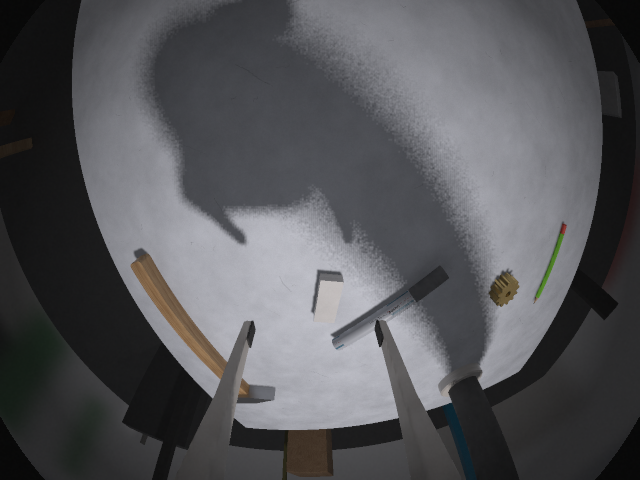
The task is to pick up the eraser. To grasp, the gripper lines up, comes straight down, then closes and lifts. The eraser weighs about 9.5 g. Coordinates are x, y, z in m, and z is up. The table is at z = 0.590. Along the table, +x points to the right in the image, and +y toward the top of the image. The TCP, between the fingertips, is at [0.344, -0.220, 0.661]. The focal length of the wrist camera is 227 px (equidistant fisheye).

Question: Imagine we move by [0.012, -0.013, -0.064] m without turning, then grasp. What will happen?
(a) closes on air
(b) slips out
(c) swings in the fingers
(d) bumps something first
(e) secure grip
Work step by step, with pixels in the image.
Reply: Open fingertips: [284, 283] and [370, 282]
Their height above the table: 0.007 m
Way in: clear.
The fingers overlap it by 0.004 m from their tips.
Width at the pads: 0.020 m
Once gripped, the pads press on it head-on.
Weight: about 9.5 g
Center of mass: [327, 299], 0.020 m horizontally from the middle of where it's gripped
The pads can hold that.
Answer: e

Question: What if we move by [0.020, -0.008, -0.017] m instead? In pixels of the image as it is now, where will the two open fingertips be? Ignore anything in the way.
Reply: [289, 316] and [394, 313]
